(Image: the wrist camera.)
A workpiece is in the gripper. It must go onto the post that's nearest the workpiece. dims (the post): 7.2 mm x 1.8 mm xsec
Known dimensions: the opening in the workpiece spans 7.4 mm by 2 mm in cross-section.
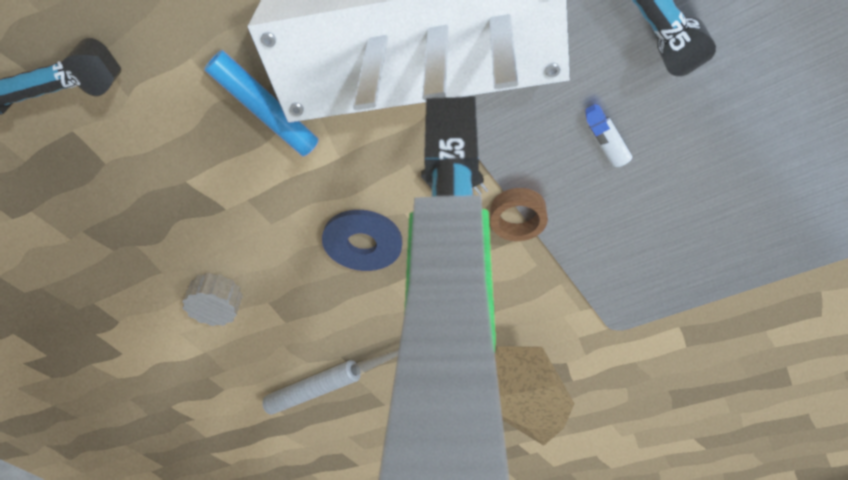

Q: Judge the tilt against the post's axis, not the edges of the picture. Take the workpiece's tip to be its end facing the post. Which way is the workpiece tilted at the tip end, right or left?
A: Left
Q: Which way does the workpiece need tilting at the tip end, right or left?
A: Right
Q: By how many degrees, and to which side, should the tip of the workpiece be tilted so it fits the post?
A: 2° to the right
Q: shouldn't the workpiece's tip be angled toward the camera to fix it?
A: no
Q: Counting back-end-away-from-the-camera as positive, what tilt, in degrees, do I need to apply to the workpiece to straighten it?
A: -6 degrees
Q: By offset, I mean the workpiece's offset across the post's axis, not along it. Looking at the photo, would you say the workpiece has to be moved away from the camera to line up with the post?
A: Yes
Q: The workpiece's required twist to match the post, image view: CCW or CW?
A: CCW
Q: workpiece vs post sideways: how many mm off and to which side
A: 5 mm, right
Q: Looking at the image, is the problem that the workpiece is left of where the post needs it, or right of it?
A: It's right of it.
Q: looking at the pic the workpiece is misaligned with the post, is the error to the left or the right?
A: to the right
